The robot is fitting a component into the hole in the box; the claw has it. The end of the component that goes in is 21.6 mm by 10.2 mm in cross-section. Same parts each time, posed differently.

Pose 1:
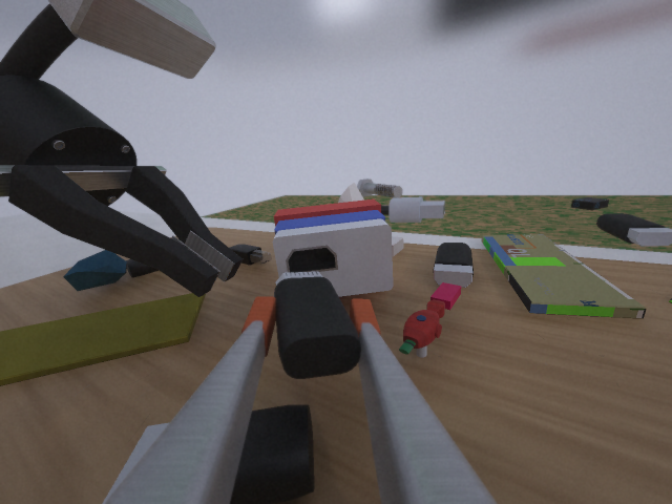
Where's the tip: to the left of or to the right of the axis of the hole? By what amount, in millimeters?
4.3 mm left
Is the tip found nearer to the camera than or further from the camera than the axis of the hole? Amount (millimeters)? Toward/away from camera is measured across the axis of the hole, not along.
5.9 mm further
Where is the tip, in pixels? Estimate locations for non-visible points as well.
(300, 282)

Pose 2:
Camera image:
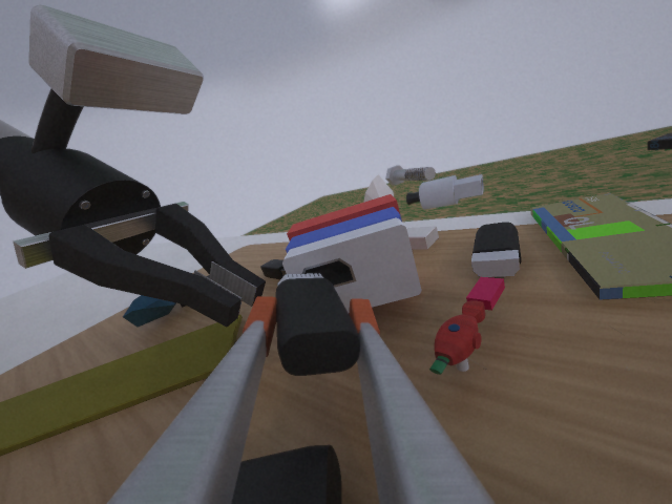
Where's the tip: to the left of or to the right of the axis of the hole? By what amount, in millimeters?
9.3 mm left
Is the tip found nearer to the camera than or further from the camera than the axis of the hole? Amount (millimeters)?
5.1 mm further
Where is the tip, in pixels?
(302, 284)

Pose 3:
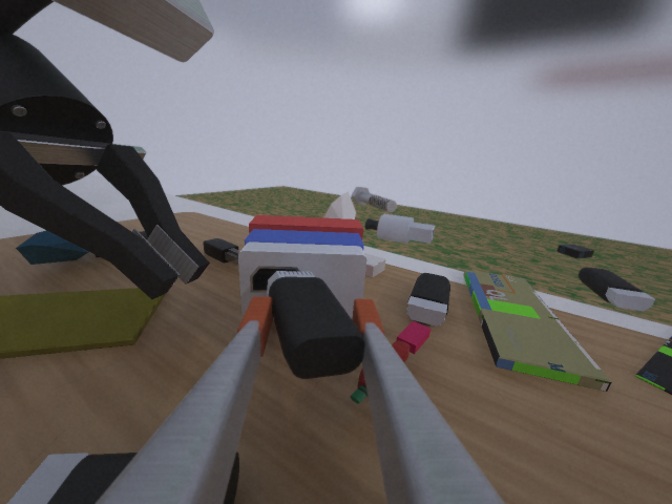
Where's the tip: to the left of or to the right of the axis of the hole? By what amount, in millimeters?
6.6 mm right
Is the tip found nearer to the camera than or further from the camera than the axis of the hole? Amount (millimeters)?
2.3 mm nearer
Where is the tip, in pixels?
(292, 282)
